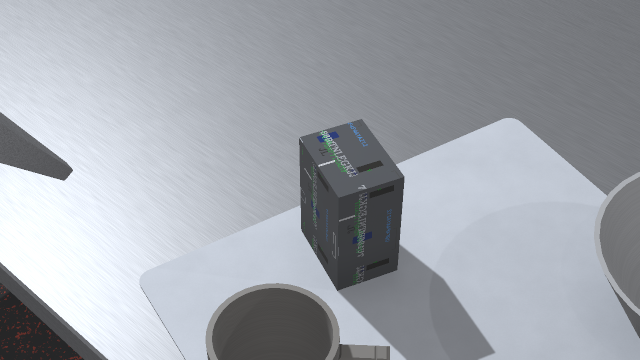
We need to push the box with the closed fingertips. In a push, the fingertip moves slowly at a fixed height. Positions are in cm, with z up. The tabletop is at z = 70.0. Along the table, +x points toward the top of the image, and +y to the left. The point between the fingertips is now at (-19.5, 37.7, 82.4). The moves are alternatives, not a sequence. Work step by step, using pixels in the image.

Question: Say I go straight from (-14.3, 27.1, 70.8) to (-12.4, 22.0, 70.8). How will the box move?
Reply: Center of mass: (349, 205)
Path: (259, 242) to (331, 223)
Looking along the push, its line passes 2.2 cm left of the center of mass.
Pushing on the left turns it clockwise.
Answer: It slides, and turns clockwise by about 25° (seen from above).

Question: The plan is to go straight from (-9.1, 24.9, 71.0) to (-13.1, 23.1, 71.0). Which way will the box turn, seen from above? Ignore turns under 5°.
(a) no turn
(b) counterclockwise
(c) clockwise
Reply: Center of mass: (349, 205)
Path: (292, 189) to (316, 227)
Looking along the push, its line passes 1.6 cm right of the center of mass.
Pushing on the right turns it counterclockwise.
Answer: b

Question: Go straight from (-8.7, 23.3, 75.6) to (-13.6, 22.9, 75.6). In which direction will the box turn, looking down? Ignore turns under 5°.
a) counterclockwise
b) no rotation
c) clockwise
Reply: Center of mass: (349, 205)
Path: (313, 139) to (319, 186)
Looking along the push, its line passes 2.0 cm right of the center of mass.
Pushing on the right turns it counterclockwise.
Answer: a

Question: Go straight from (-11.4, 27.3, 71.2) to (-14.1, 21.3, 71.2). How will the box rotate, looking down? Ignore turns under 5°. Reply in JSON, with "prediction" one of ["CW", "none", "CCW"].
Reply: Center of mass: (349, 205)
Path: (259, 208) to (342, 236)
The line of the push goes through the center of mass.
The fingertip meets that side 42° from head-on, so it slides along it, and the force ends up left of the center of mass.
That turns it clockwise.
Answer: {"prediction": "CW"}

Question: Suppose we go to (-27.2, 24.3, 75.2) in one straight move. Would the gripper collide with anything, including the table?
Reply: Path of the gripper's tip: (67, 172) to (295, 352)
Height above the table: 12.4 cm to 5.2 cm
After 12.9 cm, a finger hits the mug at (226, 299).
Answer: Yes
